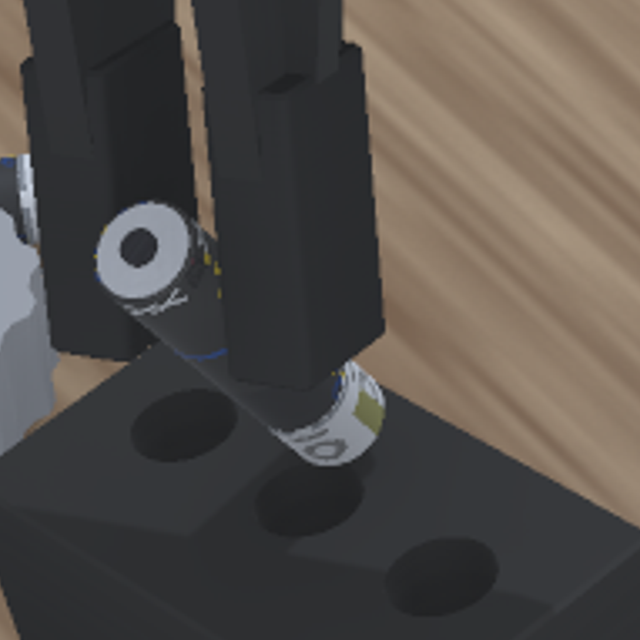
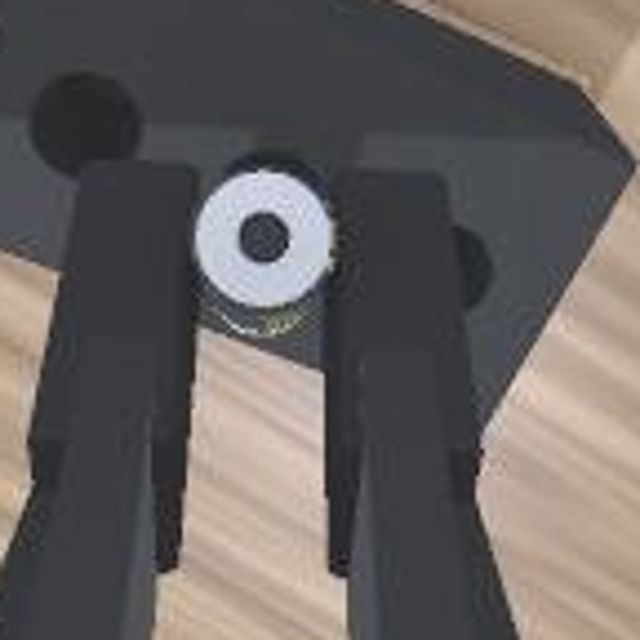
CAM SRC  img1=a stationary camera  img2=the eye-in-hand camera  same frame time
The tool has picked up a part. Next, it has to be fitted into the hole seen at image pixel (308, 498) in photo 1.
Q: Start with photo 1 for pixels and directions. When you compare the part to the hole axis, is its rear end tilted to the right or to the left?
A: Left

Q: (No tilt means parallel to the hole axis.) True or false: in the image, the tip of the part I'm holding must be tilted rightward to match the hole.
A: False

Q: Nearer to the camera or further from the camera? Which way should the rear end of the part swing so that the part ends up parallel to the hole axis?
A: Further

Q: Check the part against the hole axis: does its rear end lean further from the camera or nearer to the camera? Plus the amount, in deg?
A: Nearer, 23.4°

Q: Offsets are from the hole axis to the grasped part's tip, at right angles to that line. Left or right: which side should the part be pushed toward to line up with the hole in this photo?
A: left

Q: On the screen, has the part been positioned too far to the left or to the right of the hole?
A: It has been positioned too far to the right.

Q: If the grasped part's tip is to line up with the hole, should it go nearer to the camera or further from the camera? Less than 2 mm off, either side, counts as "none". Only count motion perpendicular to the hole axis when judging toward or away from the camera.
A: Nearer

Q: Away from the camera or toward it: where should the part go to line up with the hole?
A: Toward it

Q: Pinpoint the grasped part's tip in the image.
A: (337, 418)

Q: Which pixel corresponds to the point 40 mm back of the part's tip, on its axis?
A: (161, 266)

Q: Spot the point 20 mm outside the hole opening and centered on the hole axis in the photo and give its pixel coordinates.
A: (262, 345)

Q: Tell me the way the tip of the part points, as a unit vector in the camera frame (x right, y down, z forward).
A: [0.39, 0.40, 0.83]

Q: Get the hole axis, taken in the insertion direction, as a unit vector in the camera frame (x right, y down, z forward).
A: [0.21, 0.79, 0.58]

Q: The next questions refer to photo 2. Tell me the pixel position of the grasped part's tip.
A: (262, 285)

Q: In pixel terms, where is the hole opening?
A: (269, 202)

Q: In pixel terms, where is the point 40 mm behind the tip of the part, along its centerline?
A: (263, 245)

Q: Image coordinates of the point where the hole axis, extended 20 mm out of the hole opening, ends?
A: (267, 281)

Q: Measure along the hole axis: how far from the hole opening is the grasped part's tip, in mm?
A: 4.2 mm

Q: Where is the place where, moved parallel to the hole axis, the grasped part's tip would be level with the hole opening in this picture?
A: (262, 269)

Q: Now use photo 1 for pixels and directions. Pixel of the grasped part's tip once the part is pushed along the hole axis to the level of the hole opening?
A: (347, 449)

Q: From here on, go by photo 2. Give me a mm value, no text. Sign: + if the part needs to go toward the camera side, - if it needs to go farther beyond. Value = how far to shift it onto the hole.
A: 7.6

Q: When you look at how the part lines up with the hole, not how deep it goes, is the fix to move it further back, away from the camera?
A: No
